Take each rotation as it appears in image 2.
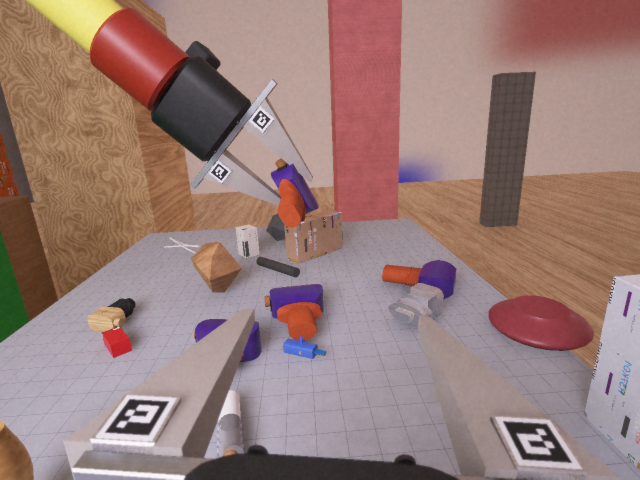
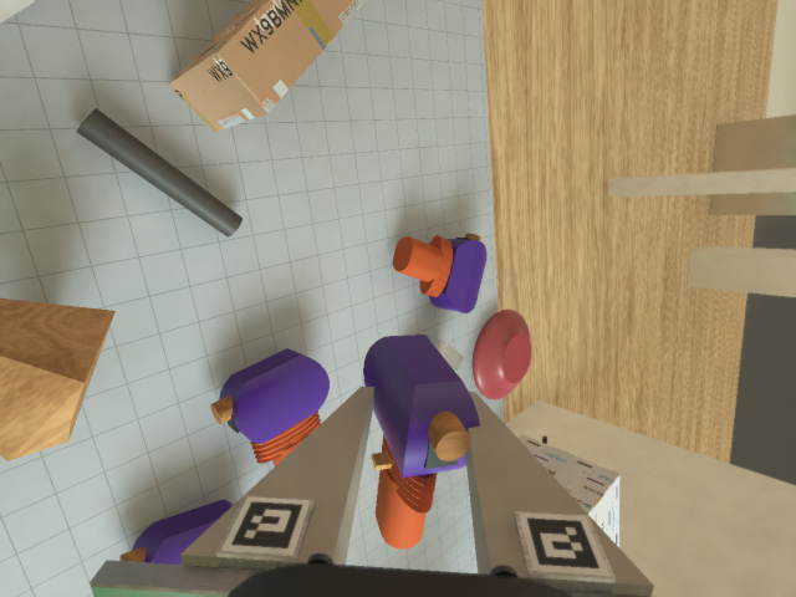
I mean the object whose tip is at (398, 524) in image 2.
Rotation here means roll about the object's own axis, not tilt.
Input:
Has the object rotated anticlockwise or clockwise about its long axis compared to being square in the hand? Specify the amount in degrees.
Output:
Anticlockwise, 21°

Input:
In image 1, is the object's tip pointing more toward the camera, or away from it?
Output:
Toward
